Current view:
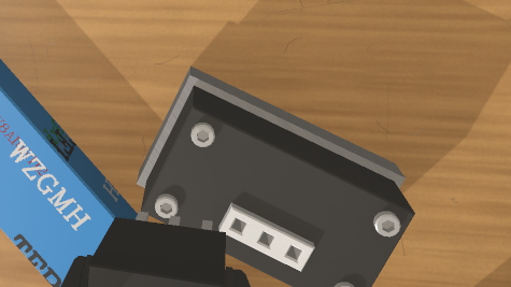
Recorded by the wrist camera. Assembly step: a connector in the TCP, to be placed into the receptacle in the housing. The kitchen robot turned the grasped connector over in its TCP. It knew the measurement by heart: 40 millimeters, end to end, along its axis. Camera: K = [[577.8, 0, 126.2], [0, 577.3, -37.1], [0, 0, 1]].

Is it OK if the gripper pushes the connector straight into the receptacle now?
No. Swing the connector's tail end 2° to the right and 12° away from the viewer, pivoting on its leading end. Roll it 22° clockwise, as seen from its tail end. Move the connector 23.0 mm to the right and 12.0 mm away from the viewer. Then push it straight in.
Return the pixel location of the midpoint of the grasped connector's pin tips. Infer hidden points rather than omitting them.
[175, 221]
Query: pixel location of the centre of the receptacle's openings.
[266, 240]
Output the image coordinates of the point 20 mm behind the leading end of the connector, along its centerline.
[166, 254]
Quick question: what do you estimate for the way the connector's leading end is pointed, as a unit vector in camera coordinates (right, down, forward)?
[0.18, 0.08, 0.98]
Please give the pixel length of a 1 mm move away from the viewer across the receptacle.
3.5
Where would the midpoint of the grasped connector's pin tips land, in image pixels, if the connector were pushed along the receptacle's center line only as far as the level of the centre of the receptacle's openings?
[177, 197]
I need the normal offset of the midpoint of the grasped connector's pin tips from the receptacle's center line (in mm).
25.9
